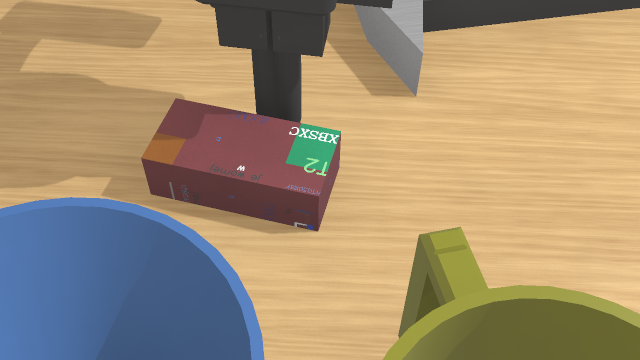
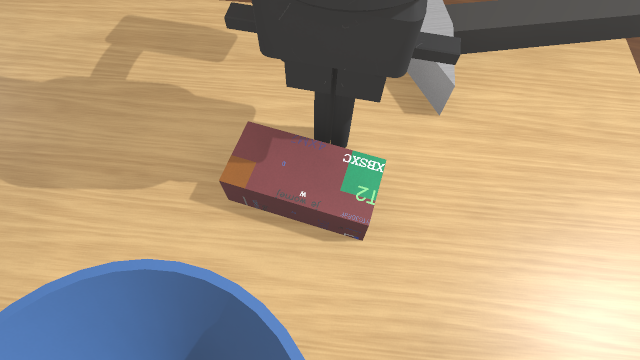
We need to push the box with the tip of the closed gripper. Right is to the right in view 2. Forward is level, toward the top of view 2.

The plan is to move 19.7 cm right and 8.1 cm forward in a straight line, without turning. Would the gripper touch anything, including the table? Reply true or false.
true
